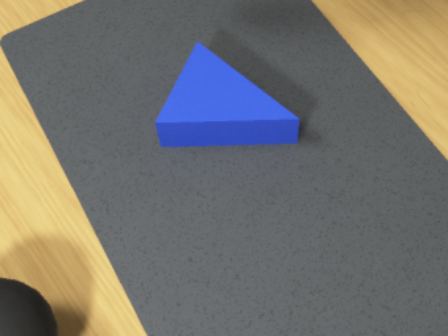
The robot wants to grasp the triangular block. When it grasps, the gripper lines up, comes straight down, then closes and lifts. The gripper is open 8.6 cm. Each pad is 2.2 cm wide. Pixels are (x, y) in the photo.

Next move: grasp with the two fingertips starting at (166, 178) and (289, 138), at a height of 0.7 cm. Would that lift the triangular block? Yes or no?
No
